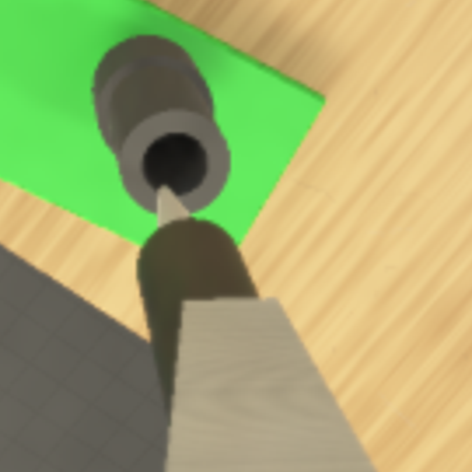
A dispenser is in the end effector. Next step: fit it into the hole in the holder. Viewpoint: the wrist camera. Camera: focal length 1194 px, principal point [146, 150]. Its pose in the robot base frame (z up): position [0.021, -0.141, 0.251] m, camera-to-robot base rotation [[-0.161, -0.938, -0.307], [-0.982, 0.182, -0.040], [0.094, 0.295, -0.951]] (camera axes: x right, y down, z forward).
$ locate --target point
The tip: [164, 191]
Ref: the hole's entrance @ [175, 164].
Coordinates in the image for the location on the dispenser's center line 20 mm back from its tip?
[178, 235]
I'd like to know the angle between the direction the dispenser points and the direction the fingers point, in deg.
5 deg
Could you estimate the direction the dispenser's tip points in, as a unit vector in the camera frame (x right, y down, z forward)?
[-0.09, -0.30, 0.95]
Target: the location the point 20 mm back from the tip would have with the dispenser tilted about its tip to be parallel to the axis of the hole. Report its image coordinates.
[178, 235]
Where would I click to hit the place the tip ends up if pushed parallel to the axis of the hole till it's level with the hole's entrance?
[162, 185]
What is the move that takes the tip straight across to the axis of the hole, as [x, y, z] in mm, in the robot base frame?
[3.3, -2.8, 0.0]
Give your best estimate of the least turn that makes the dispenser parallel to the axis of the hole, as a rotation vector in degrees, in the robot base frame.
[0, 0, 0]
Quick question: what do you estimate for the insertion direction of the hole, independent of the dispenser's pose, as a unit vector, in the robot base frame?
[0.00, 0.00, -1.00]
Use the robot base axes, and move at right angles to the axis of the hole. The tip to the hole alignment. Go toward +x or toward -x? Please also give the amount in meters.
+x, 0.003 m
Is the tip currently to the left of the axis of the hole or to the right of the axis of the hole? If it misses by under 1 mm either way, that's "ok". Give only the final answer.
left
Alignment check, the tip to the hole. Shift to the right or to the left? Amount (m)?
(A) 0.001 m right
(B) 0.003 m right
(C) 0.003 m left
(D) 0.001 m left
B
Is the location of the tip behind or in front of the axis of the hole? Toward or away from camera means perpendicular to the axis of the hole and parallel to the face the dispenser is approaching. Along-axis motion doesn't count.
behind
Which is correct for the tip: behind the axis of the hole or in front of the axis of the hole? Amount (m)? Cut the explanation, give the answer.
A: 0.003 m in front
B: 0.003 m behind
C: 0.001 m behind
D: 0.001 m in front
B
